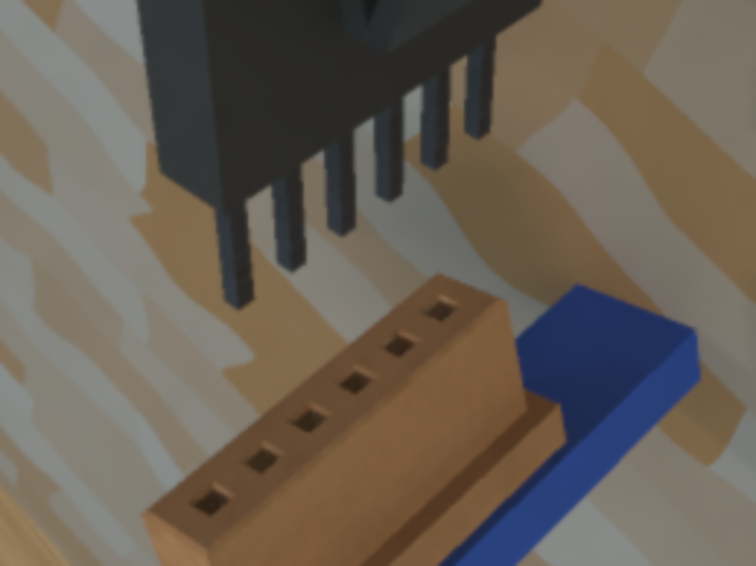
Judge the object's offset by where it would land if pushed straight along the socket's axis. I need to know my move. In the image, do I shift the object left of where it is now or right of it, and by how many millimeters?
Left of it, 6 mm
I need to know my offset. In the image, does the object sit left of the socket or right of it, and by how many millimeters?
Right of it, 6 mm
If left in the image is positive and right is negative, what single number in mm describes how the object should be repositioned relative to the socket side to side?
+6 mm
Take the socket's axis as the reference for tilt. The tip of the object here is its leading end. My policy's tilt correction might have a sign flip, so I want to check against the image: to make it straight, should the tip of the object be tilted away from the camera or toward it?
The tip should be tilted toward the camera.
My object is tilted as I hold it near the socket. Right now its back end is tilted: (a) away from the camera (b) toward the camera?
b
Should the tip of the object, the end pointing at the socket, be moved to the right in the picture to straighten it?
Yes
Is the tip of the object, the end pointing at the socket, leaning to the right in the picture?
No
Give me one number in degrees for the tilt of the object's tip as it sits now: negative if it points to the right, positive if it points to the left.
+9°
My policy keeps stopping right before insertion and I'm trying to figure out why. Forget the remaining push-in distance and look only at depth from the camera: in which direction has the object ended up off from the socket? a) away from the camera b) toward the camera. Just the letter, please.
a
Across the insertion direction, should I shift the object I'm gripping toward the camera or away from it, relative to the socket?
I should shift it toward the camera.
